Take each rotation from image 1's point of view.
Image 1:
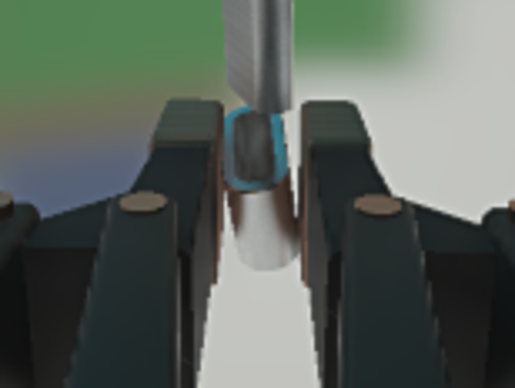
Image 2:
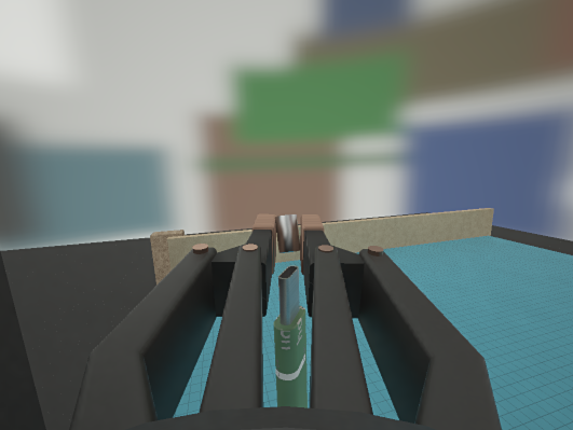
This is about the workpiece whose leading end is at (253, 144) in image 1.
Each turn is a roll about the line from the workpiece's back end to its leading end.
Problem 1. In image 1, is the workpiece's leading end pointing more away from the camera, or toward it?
toward
